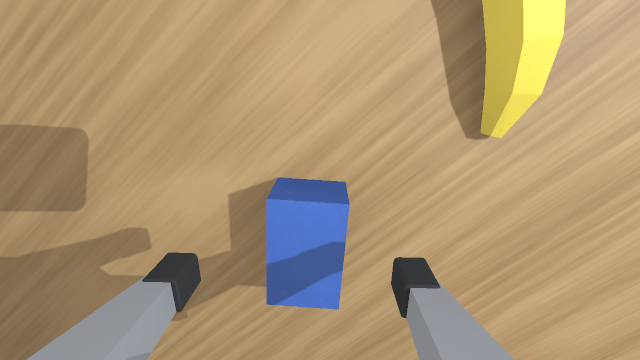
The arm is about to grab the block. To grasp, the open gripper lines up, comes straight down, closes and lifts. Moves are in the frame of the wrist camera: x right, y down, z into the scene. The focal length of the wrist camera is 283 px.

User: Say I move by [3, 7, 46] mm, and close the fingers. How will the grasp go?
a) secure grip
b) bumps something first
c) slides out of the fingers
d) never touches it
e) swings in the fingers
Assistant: a
